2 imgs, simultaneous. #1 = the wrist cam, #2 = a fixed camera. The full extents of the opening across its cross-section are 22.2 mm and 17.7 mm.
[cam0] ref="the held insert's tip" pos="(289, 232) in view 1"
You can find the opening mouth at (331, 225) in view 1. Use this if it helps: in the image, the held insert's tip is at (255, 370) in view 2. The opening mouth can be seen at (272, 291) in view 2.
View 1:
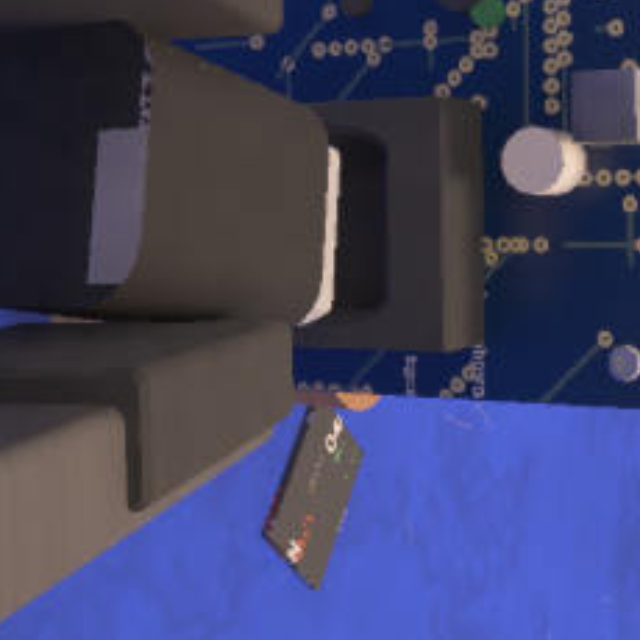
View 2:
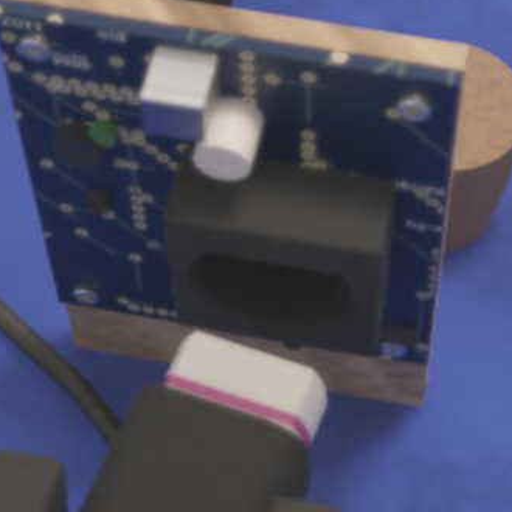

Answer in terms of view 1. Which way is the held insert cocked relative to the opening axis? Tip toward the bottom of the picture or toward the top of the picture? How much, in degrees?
10° down
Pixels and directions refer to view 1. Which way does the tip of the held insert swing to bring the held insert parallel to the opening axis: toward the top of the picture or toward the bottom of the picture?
up
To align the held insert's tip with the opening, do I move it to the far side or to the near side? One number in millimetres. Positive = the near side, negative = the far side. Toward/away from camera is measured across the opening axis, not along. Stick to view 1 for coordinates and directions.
-2.2
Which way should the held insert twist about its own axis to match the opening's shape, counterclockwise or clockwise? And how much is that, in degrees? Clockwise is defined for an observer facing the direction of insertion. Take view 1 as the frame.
1° clockwise
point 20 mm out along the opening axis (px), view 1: (238, 228)
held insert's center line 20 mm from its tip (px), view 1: (182, 202)
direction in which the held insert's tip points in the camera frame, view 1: [0.42, 0.13, 0.90]
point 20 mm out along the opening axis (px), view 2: (240, 422)
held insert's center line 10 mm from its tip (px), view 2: (226, 436)
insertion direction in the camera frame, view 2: [0.17, -0.77, 0.61]
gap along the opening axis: 13.4 mm
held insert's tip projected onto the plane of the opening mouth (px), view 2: (277, 284)
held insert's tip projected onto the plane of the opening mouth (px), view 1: (348, 230)
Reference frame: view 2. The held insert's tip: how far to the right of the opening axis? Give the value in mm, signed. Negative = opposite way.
0.3
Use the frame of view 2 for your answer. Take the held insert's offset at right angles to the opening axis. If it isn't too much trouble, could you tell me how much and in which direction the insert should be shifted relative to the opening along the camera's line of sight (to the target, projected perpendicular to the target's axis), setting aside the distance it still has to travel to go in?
2.3 mm away from the camera
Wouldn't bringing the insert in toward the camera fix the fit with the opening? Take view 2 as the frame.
No
